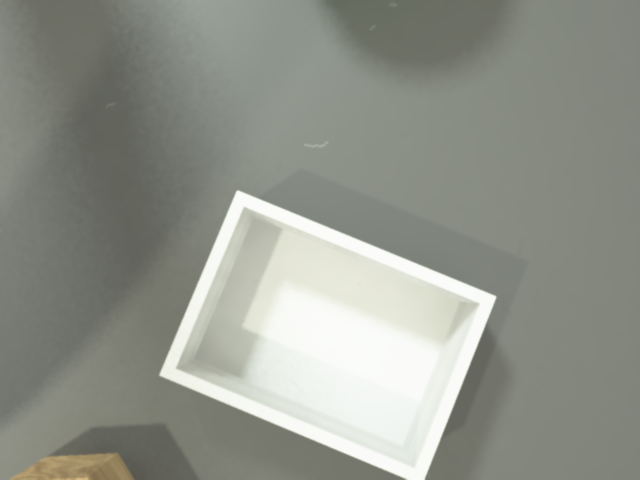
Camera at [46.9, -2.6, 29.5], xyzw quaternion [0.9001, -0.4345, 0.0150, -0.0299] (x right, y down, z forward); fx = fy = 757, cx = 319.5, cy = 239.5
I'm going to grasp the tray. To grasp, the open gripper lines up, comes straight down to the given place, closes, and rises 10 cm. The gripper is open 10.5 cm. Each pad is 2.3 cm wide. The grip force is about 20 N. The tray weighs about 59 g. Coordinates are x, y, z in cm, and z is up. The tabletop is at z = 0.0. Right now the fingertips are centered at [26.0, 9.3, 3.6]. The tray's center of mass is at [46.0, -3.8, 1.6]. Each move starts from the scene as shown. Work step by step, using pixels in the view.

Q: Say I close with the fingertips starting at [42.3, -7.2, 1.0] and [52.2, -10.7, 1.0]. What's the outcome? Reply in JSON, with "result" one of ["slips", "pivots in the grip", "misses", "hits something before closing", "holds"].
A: Open fingertips: [340, 466] and [577, 315]
Their height above the table: 1.0 cm
Way in: clear.
The fingers overlap it by 3.1 cm from their tips.
They meet a corner or a slope.
That's too steep for friction to hold.
Answer: {"result": "slips"}

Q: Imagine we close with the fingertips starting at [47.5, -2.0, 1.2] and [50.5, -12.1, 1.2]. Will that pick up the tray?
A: Open fingertips: [317, 269] and [580, 374]
Their height above the table: 1.2 cm
Way in: a finger hits the tray at [328, 235].
Answer: No

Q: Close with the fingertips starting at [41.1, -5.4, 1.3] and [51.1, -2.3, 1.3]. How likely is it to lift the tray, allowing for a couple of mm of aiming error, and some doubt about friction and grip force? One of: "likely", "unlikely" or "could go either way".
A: Open fingertips: [280, 465] and [382, 199]
Their height above the table: 1.3 cm
Way in: clear.
The fingers overlap it by 2.7 cm from their tips.
Width at the pads: 6.6 cm
Once gripped, the pads press on it head-on.
Weight: about 59 g
Center of mass: [327, 331], 0.2 cm horizontally from the middle of where it's gripped
The pads can hold that.
Answer: likely

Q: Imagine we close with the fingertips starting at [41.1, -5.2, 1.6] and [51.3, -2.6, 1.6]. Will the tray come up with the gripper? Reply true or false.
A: Open fingertips: [275, 461] and [391, 198]
Their height above the table: 1.6 cm
Way in: clear.
The fingers overlap it by 2.5 cm from their tips.
Width at the pads: 6.7 cm
Once gripped, the pads press on it head-on.
Weight: about 59 g
Center of mass: [327, 331], 0.2 cm horizontally from the middle of where it's gripped
The pads can hold that.
Answer: true
